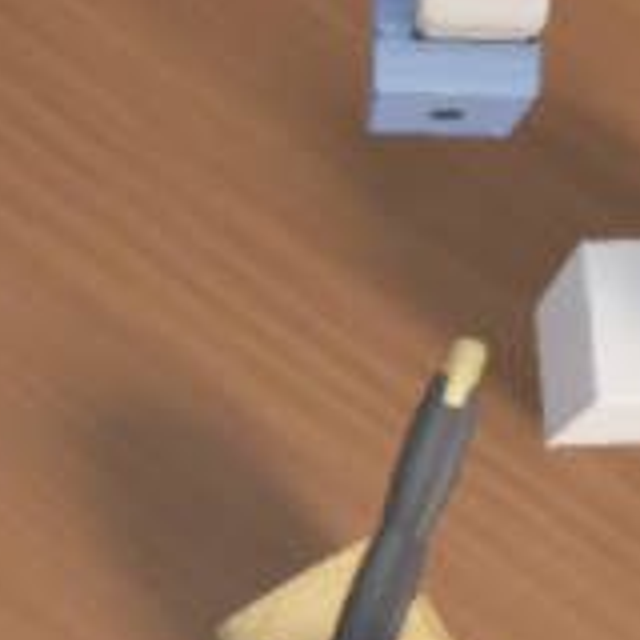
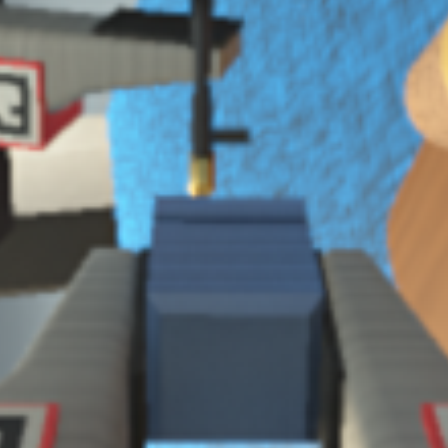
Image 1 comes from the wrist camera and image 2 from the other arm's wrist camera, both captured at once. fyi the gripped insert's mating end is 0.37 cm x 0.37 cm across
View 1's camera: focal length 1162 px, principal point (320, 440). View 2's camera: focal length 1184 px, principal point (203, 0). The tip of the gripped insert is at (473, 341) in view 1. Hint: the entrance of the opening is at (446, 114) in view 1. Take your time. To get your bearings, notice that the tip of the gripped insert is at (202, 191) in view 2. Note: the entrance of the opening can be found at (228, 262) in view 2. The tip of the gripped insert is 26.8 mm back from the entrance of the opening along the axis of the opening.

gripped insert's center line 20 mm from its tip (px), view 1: (413, 504)
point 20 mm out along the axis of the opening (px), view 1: (441, 284)
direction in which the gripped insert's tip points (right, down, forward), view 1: [0.34, -0.94, 0.00]
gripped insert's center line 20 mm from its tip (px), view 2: (202, 102)
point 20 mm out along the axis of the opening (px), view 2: (224, 189)
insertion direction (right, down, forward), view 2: [0.00, 0.29, -0.96]
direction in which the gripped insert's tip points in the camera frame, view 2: [0.00, 0.57, -0.82]
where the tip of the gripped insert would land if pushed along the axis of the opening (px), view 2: (203, 287)
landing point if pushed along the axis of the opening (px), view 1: (480, 108)
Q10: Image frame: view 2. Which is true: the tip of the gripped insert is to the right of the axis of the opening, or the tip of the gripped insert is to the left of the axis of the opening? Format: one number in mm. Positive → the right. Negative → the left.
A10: -3.1
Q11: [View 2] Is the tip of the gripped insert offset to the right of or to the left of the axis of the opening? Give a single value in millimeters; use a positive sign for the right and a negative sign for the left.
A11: -3.1
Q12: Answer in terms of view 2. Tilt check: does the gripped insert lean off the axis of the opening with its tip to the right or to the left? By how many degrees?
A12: 1 degree left
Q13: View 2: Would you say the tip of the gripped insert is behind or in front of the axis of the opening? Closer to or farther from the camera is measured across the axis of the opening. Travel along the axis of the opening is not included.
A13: behind
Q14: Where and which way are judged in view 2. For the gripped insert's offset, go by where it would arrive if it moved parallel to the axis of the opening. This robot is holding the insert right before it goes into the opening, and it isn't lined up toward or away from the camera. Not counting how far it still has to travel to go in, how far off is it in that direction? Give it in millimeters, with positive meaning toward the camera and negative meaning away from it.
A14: -3.4 mm
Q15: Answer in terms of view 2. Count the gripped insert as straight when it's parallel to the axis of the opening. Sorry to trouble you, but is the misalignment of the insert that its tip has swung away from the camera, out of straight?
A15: Yes
